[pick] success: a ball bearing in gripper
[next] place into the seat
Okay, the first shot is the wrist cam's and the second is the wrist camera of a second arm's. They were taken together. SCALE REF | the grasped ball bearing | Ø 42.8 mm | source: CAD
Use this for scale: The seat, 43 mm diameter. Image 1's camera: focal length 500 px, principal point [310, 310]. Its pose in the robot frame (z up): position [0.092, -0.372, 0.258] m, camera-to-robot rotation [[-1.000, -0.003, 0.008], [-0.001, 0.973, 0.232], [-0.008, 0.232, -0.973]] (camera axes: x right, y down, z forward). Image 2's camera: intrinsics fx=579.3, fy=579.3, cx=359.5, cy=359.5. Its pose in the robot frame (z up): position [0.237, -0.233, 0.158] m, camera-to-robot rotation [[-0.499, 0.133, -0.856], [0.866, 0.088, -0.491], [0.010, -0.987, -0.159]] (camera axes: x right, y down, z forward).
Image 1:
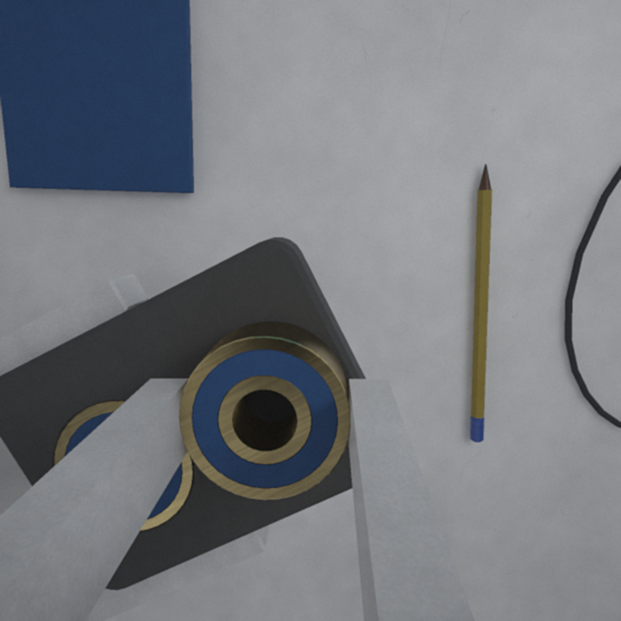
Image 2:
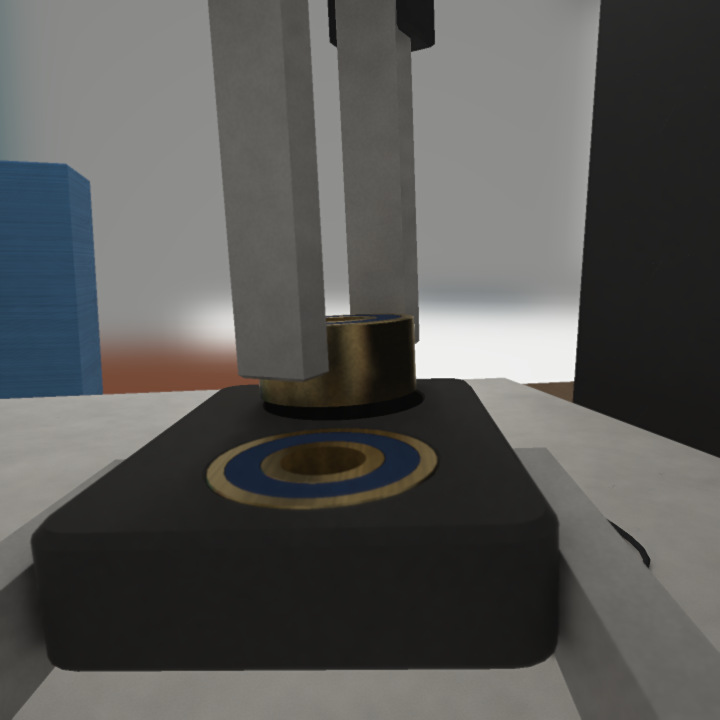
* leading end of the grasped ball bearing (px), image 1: [272, 394]
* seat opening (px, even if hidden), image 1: [268, 399]
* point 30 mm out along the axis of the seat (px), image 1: [253, 446]
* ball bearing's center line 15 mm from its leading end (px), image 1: [266, 414]
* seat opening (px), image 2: [344, 399]
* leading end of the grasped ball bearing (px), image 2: [338, 389]
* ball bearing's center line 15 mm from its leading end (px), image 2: [335, 335]
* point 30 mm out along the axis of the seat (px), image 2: [338, 287]
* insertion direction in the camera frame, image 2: [0.05, 0.99, 0.16]
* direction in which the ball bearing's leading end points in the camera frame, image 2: [0.05, 0.99, 0.13]
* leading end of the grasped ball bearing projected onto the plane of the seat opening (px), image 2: [339, 397]
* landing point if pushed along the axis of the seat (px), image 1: [272, 391]

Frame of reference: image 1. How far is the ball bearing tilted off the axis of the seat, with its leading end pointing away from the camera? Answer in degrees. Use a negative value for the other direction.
1

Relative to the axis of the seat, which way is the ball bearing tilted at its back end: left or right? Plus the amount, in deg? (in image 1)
right, 1°

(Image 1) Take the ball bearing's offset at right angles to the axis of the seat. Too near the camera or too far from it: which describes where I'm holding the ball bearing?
Too near the camera.

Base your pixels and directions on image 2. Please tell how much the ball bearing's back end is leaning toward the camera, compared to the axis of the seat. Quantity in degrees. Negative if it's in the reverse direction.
-1
